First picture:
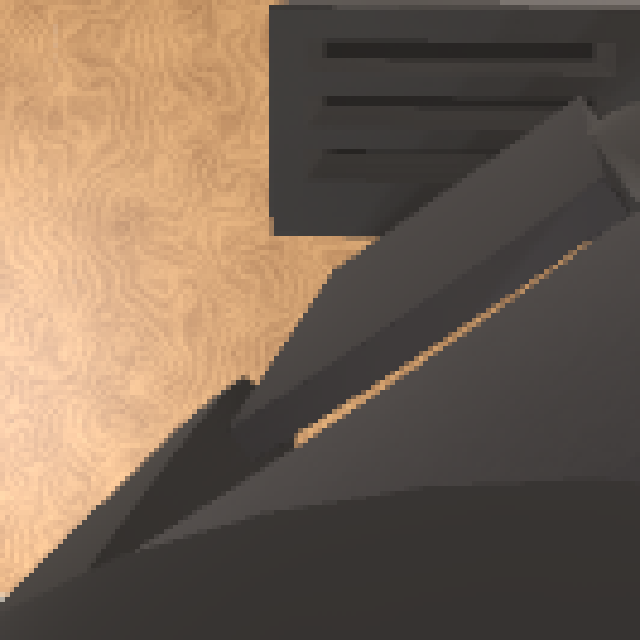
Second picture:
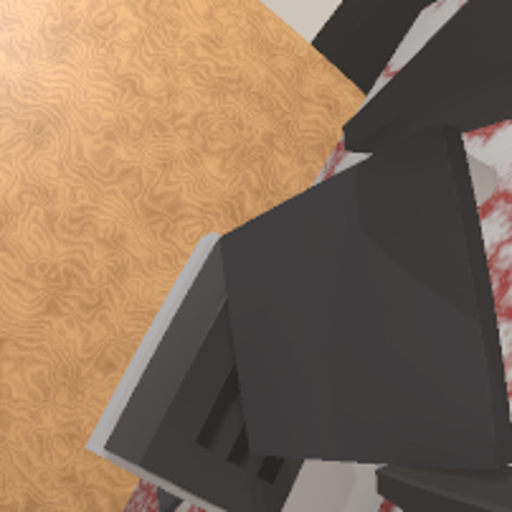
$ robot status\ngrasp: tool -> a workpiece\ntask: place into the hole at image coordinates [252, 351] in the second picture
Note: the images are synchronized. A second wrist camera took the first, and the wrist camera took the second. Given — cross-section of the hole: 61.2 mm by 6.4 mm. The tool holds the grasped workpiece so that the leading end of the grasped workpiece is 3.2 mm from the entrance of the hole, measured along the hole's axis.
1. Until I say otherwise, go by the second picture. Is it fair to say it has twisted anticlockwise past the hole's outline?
Yes
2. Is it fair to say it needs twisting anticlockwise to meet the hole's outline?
No
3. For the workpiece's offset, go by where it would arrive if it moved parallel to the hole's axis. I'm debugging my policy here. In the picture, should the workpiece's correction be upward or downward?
Downward
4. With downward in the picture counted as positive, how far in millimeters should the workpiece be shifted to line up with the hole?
+2.3 mm
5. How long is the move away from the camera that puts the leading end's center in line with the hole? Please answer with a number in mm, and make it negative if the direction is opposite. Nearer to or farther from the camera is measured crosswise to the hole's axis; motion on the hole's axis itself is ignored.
+4.7
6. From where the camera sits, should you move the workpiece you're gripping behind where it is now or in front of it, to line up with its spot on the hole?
Behind
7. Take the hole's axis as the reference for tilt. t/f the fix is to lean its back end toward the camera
true
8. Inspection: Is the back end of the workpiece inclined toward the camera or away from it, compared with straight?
The back end is inclined 2° away from the camera.
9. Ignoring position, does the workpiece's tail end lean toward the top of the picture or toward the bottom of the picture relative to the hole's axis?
Up
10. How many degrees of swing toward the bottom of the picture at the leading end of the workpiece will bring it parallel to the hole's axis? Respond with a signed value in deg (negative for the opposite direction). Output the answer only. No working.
-3
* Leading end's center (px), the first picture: (463, 196)
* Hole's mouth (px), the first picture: (458, 167)
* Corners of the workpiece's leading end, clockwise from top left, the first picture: (333, 269), (580, 95), (597, 118), (350, 291)
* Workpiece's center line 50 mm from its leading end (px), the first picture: (441, 263)
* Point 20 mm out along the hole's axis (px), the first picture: (459, 187)
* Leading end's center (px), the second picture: (242, 344)
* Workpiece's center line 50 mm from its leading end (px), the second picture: (360, 317)
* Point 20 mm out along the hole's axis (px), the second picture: (289, 348)
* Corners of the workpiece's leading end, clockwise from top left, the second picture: (218, 237), (236, 237), (266, 450), (249, 454)
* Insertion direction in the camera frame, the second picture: [-0.55, 0.06, 0.84]
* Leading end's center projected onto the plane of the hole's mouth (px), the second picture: (236, 344)
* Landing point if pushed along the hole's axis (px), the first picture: (463, 192)
